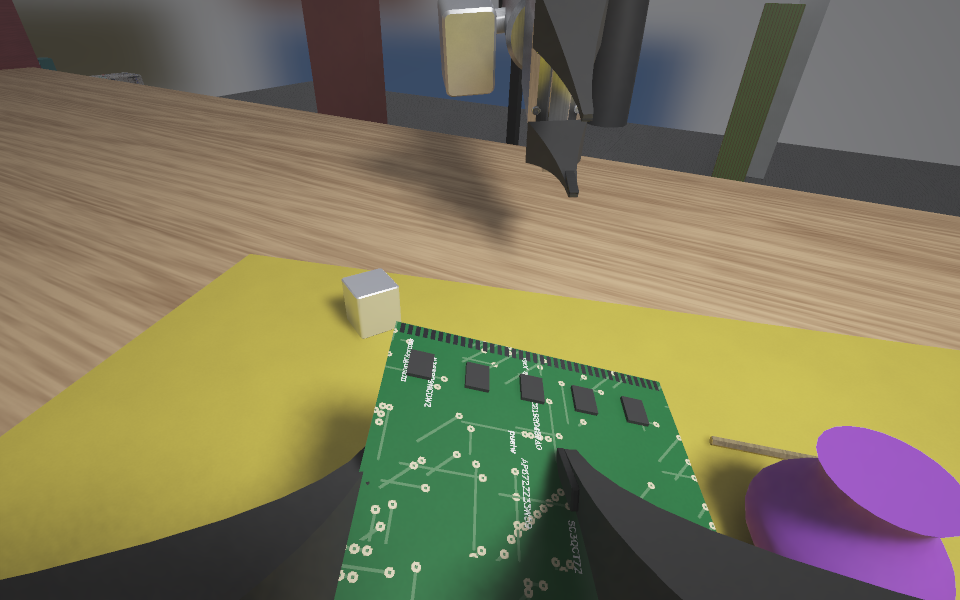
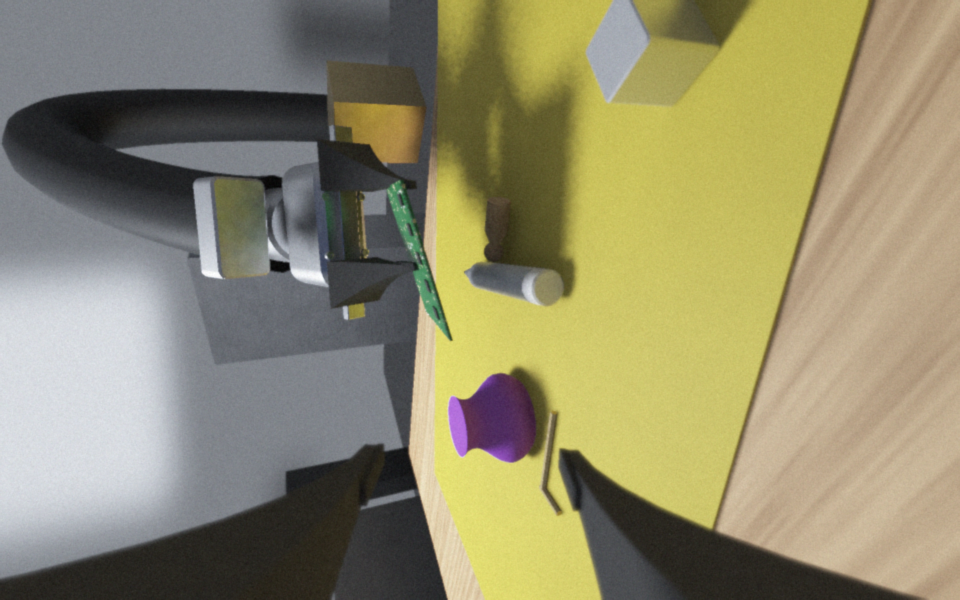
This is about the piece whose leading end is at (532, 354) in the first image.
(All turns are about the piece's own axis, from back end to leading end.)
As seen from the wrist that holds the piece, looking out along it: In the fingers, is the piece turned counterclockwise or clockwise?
clockwise
